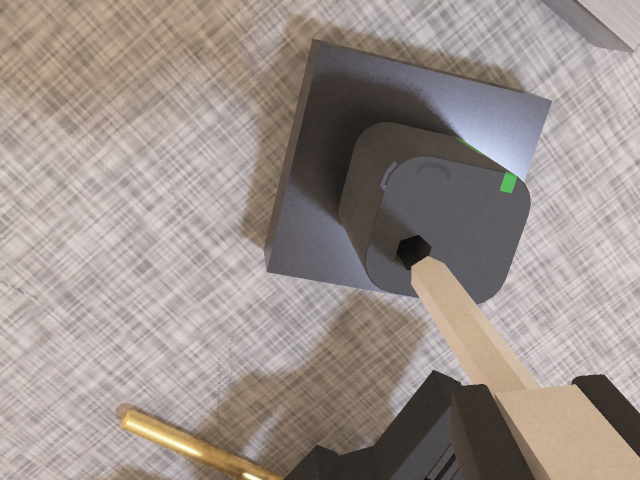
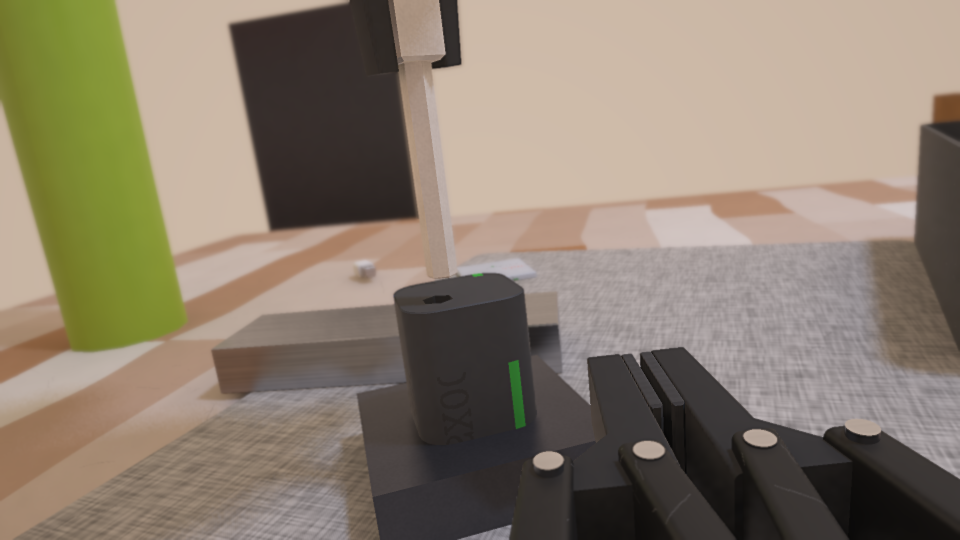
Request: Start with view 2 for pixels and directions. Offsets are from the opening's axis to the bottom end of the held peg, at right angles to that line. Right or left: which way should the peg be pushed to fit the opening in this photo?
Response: It should be pushed to the left.
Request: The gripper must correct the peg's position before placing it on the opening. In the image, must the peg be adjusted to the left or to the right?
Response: To the left
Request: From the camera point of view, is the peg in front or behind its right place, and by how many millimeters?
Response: In front, 1.4 mm
